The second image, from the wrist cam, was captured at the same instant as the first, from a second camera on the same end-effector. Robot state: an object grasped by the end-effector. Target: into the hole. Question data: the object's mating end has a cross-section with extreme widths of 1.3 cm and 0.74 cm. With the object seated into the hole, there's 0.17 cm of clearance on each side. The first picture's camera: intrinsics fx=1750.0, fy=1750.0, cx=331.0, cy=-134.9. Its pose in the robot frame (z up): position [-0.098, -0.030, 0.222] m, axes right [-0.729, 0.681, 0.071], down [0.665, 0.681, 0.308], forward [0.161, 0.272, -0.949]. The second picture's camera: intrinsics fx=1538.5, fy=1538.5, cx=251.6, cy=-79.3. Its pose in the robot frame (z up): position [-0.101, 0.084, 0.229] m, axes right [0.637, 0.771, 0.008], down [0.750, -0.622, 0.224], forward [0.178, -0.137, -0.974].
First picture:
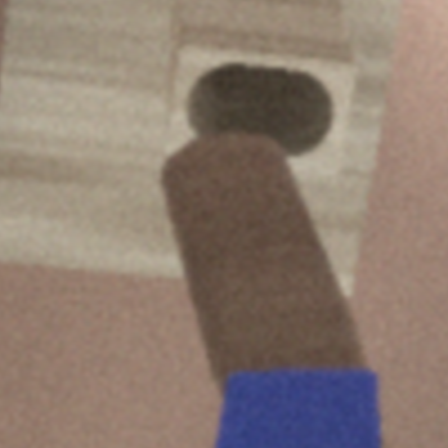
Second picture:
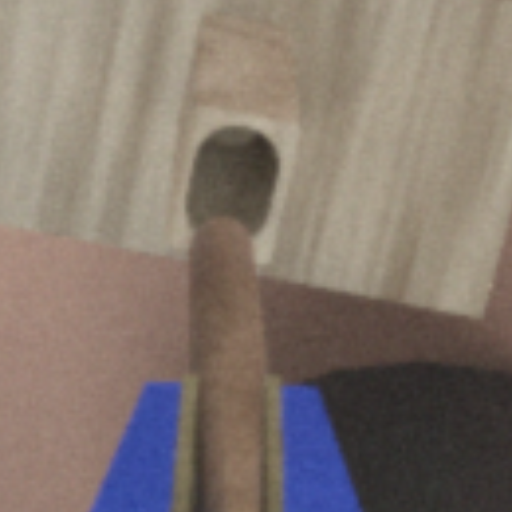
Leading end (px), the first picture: (217, 153)
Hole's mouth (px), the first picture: (260, 110)
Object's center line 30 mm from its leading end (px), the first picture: (272, 314)
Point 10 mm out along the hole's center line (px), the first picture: (263, 153)
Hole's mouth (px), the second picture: (232, 186)
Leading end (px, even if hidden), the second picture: (221, 261)
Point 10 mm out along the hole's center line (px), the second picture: (231, 218)
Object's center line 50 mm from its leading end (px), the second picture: (230, 430)
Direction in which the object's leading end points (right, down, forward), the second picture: [-0.04, -0.08, 1.00]
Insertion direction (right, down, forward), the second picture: [-0.01, -0.22, 0.97]
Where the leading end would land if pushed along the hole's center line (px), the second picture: (222, 221)
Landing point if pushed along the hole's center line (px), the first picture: (216, 104)
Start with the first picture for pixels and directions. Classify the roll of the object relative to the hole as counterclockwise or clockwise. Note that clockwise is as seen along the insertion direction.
Counterclockwise
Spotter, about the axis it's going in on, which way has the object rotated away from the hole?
Counterclockwise
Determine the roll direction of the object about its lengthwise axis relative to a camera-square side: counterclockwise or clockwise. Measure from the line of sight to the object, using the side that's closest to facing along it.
Clockwise
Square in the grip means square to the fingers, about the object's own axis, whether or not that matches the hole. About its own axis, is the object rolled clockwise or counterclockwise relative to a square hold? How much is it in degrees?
Counterclockwise, 2.0 deg
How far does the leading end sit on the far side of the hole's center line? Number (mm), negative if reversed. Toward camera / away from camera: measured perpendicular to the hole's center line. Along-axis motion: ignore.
-1.1
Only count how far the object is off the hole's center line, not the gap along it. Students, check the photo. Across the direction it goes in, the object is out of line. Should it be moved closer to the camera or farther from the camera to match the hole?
Farther
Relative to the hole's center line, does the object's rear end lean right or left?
Right
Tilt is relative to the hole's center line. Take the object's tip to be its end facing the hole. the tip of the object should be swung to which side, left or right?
right
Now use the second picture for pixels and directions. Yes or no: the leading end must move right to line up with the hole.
Yes
